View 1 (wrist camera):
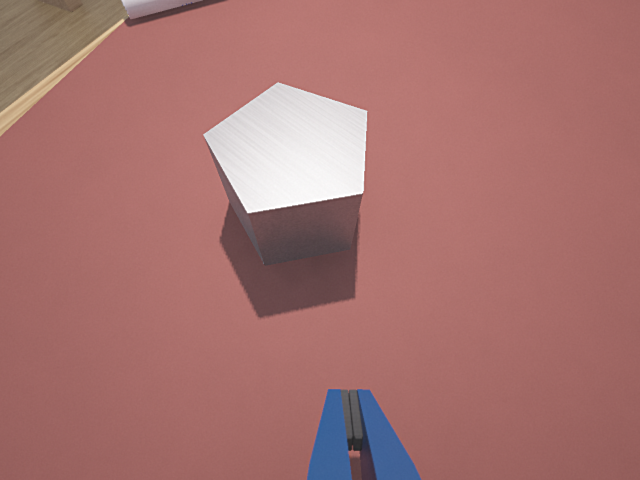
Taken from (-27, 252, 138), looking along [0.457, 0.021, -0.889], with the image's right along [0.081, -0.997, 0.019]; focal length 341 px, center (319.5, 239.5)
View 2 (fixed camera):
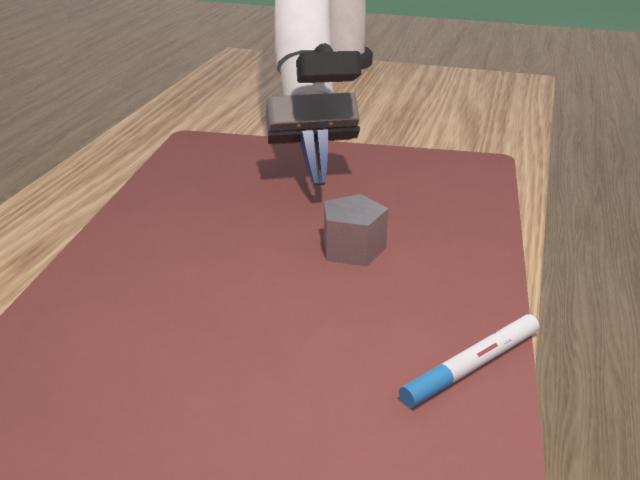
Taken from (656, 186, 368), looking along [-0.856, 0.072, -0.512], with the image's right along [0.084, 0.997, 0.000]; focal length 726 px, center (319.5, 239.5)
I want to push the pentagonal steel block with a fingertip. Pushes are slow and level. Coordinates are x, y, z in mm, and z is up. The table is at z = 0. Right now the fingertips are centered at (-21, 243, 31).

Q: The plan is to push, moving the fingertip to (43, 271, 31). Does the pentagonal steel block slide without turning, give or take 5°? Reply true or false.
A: false

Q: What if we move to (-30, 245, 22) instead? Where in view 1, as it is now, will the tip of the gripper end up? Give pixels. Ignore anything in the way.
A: (337, 427)

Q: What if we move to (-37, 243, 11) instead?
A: (340, 454)

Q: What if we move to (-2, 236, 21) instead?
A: (366, 335)

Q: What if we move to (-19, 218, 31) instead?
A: (433, 394)

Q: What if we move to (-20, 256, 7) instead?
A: (302, 391)

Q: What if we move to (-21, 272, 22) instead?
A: (251, 388)
